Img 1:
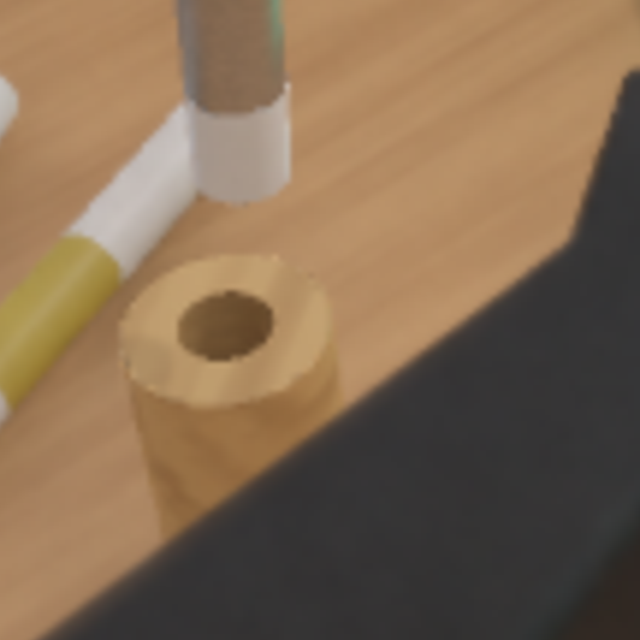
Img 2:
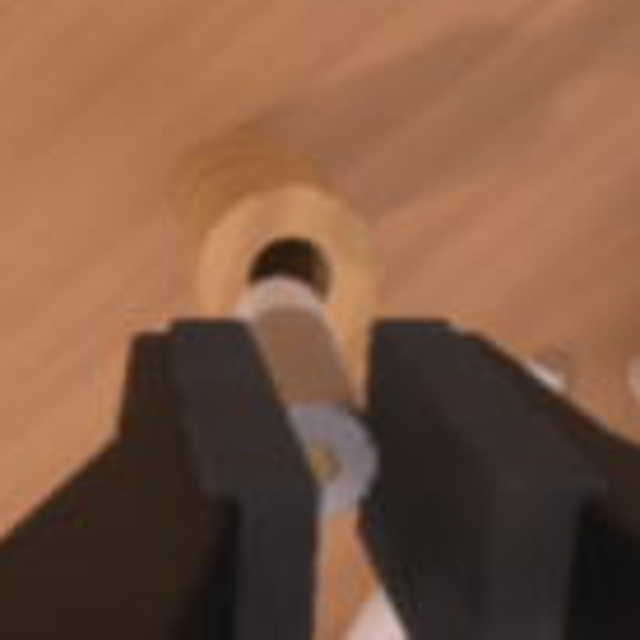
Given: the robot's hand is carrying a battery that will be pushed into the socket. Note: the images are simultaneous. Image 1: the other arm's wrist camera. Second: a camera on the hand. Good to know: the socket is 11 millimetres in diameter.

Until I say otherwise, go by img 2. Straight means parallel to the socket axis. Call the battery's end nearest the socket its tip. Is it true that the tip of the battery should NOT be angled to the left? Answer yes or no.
no
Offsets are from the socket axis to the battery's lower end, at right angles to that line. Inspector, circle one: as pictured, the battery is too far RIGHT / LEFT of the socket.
Left
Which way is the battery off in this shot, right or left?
It's off to the left.
